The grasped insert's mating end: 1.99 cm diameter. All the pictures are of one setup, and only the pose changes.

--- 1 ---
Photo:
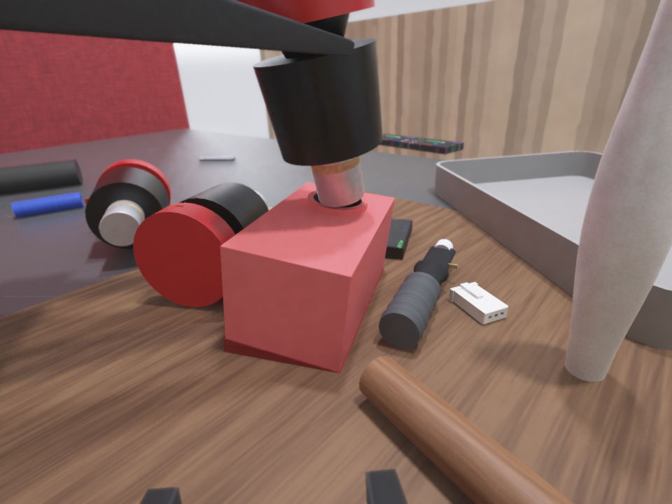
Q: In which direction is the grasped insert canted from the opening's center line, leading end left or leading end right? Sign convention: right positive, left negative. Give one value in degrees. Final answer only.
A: +15
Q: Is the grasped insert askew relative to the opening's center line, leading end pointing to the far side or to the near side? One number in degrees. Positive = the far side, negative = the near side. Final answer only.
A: +6

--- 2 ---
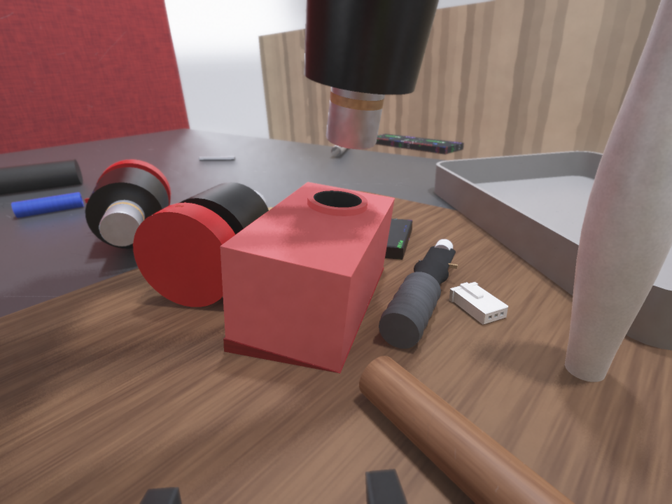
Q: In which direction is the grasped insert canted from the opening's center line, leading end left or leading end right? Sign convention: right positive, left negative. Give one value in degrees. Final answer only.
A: -2
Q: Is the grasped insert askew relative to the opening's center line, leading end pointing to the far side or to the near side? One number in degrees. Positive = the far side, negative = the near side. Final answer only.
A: +6

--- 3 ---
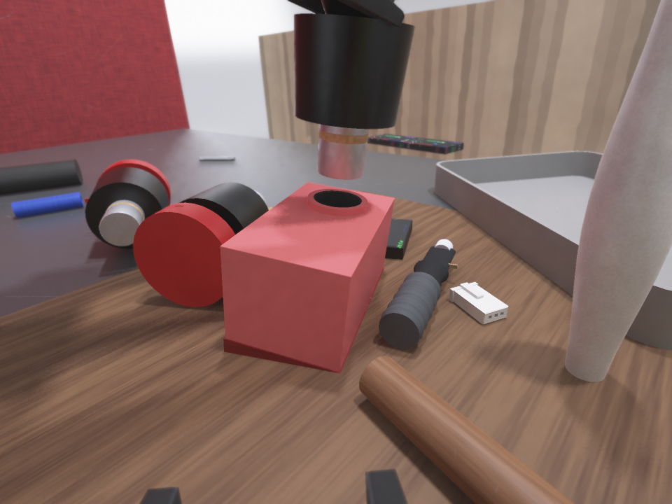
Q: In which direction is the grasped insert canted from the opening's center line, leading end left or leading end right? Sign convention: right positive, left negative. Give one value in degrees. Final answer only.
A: 0
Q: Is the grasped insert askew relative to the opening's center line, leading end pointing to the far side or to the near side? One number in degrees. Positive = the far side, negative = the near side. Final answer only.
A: 0

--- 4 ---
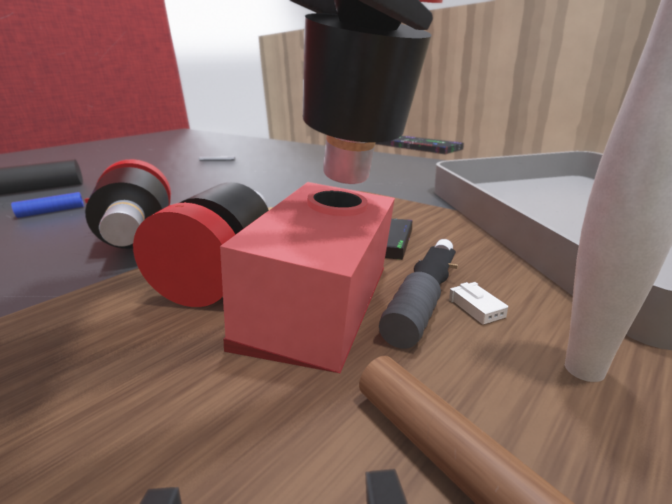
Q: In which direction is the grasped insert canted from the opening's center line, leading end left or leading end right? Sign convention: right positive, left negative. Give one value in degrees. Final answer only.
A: -3
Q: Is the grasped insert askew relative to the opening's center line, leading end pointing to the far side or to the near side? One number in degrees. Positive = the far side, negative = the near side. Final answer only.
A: +9

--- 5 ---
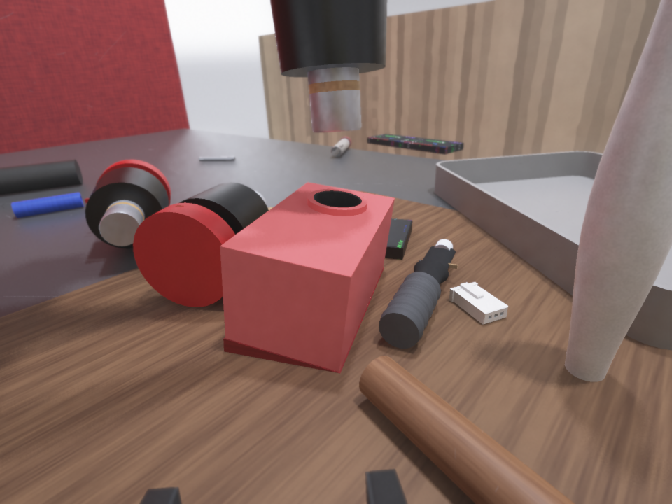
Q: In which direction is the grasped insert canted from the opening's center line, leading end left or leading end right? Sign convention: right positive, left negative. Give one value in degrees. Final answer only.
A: +9
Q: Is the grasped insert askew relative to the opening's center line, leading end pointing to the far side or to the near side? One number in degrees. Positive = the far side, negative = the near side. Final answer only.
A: -8

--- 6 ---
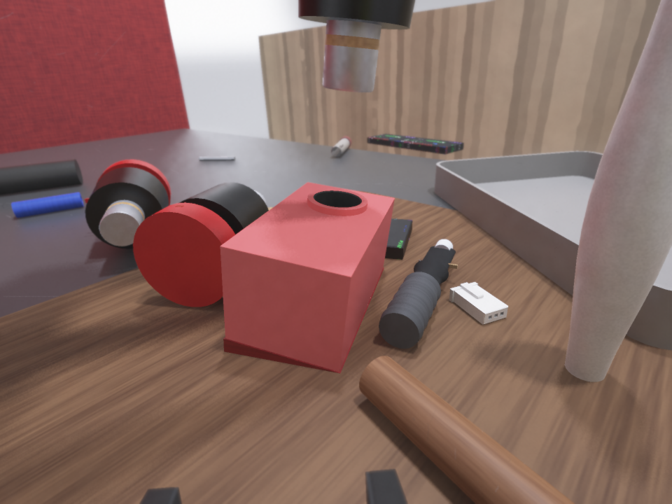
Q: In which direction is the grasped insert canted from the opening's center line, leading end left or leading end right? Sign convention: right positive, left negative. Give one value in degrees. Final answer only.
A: 0
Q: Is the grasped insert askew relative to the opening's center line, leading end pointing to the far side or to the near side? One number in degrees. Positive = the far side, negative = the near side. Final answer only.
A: 0

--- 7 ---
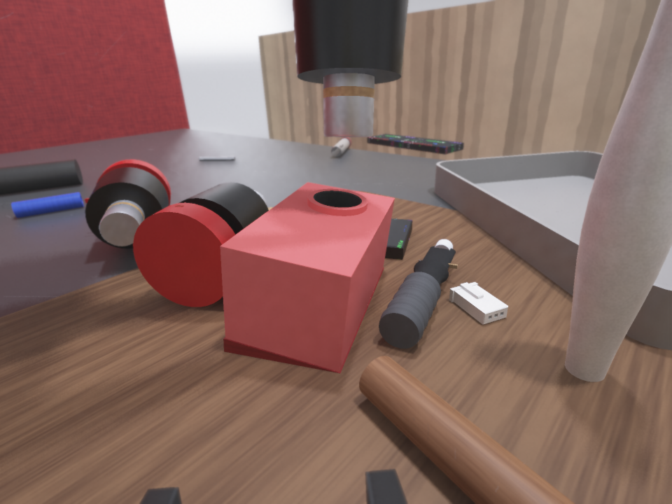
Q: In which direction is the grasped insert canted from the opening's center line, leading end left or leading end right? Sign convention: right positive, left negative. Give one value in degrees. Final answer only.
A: +5
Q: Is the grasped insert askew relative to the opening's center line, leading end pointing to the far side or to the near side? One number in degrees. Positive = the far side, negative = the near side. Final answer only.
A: -12

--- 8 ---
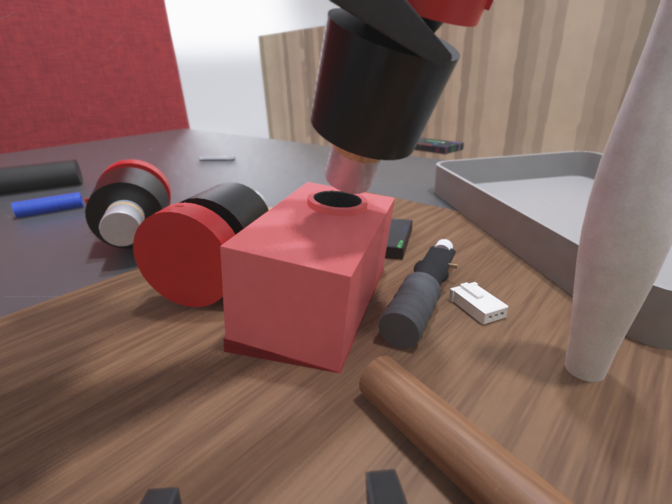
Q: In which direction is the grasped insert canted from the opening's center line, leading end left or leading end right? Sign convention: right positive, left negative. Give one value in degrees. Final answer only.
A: -10
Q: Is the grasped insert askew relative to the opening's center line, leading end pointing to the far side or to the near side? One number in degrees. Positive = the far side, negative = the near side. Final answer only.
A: +14
